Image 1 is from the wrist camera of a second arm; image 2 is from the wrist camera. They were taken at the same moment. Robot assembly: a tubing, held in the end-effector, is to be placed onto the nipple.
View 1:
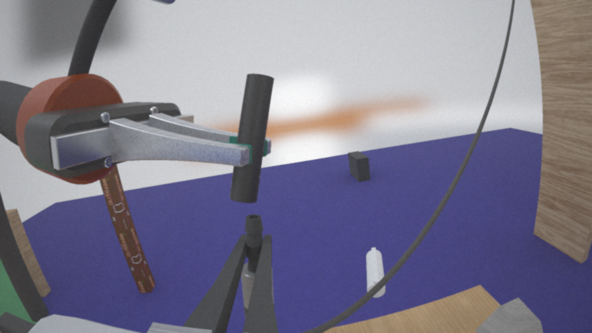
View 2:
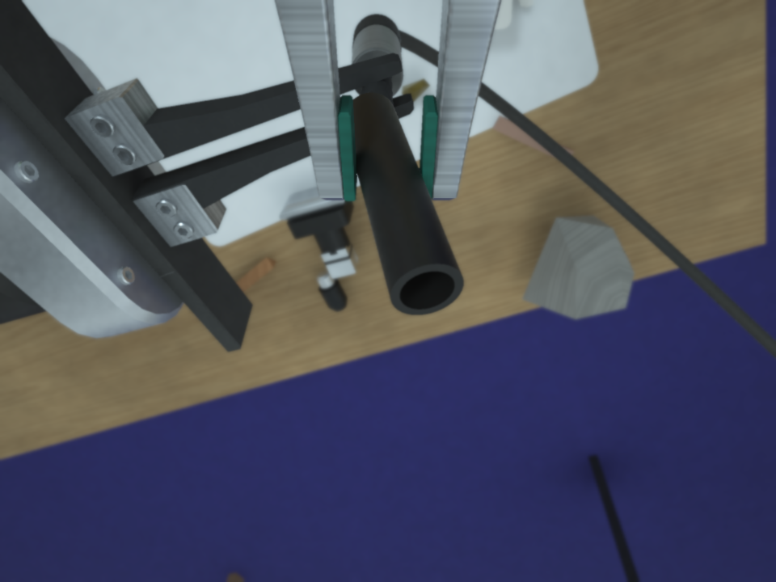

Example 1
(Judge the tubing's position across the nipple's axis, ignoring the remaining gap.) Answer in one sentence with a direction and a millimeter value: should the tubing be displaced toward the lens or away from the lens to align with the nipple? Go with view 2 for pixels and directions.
It should be displaced 3.4 mm away from the lens.
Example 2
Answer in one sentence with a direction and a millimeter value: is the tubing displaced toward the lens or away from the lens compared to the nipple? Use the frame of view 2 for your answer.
It is displaced 3.4 mm toward the lens.
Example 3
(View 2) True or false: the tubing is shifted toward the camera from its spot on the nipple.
True
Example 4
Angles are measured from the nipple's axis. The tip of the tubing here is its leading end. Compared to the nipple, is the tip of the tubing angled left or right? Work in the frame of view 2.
Left.
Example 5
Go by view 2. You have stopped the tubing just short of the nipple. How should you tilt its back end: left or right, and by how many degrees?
Left, 10°
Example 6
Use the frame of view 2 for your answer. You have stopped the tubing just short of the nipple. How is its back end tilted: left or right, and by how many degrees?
Right, 10°
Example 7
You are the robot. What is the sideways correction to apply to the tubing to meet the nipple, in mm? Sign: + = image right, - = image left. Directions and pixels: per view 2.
+1.6 mm
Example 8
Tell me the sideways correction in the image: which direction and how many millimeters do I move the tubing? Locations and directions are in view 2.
Right, 1.6 mm
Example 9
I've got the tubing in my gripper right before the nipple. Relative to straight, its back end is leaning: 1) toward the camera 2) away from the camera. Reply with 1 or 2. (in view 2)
2
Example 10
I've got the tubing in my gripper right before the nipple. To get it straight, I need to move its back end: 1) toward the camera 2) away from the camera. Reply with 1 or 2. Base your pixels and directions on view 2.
1
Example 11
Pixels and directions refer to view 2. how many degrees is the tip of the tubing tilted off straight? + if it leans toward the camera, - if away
+5°
